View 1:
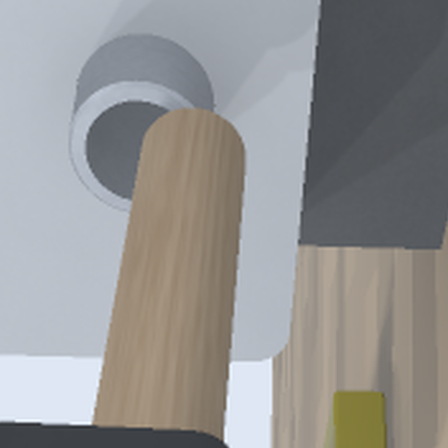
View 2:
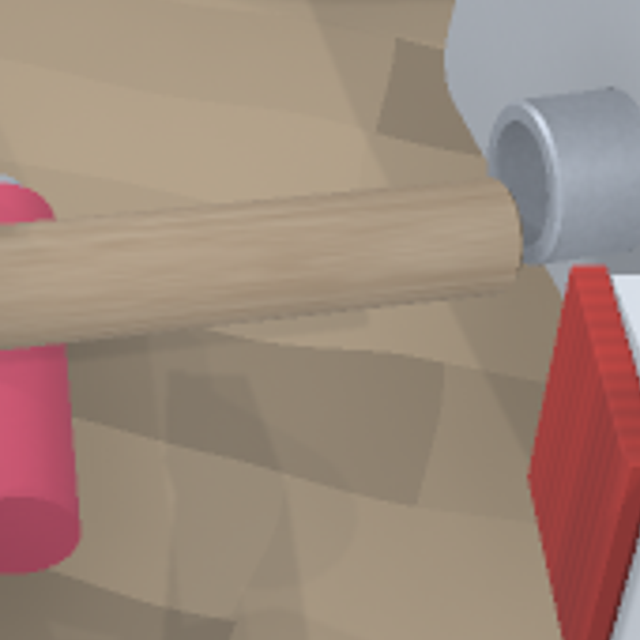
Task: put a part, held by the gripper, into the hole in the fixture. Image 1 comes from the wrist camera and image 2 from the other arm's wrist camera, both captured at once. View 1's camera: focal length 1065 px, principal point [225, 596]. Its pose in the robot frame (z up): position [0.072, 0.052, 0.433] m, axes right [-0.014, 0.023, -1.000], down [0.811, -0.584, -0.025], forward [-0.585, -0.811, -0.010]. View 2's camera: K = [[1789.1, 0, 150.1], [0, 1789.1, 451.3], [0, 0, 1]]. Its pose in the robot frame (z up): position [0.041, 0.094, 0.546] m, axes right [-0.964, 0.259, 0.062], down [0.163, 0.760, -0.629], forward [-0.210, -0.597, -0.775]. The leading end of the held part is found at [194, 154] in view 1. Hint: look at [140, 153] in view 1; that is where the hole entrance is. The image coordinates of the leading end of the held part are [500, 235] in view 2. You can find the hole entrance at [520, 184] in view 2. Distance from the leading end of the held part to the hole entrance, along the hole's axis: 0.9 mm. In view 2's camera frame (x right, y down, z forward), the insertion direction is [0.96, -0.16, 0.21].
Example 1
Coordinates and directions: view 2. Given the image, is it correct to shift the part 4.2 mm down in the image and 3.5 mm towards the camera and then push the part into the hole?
Not yet. That move goes the wrong way. Tilt the part's rear end 2° down in the image, pivoting on its tip. Shift the part 4.2 mm up in the image and 3.5 mm towards the camera. Then push it straight in.
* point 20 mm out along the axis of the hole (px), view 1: [126, 280]
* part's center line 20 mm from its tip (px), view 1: [177, 285]
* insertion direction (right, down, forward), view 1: [0.01, -0.81, 0.58]
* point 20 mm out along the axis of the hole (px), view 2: [303, 215]
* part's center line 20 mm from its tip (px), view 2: [288, 257]
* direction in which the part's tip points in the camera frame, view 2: [0.96, -0.12, 0.23]
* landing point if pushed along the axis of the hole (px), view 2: [509, 234]
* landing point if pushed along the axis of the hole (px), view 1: [194, 149]

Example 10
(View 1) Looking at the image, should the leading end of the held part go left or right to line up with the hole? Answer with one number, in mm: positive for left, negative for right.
+5.4

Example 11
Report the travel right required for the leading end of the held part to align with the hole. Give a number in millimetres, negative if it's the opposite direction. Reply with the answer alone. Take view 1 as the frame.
-5.4
